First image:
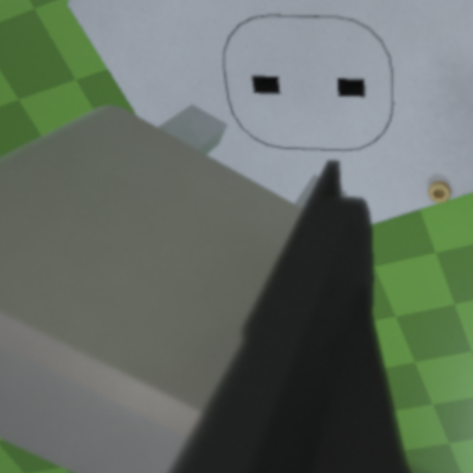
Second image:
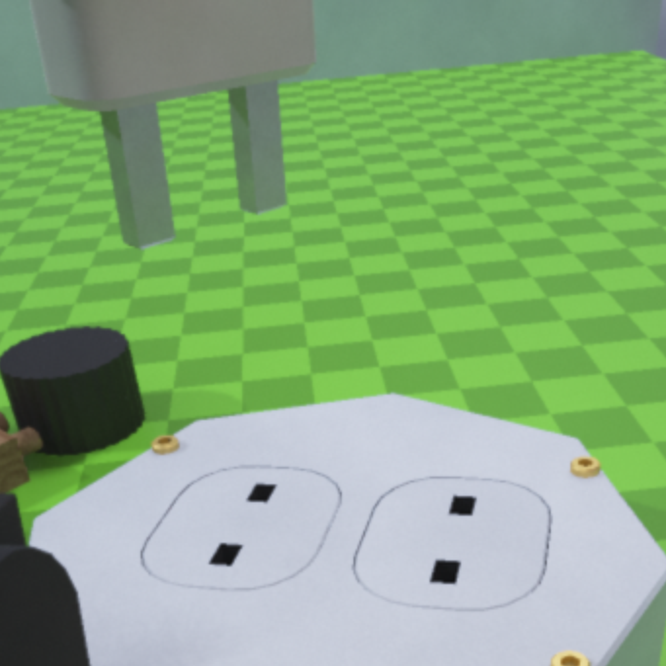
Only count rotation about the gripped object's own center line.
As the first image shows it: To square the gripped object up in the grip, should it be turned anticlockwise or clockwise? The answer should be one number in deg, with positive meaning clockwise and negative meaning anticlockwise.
-30
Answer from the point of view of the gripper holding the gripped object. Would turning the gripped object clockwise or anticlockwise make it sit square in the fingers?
anticlockwise
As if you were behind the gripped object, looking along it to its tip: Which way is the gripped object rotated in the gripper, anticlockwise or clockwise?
clockwise
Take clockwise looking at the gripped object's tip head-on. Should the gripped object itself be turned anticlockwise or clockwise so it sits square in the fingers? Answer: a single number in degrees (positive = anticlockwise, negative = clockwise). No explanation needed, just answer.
-30
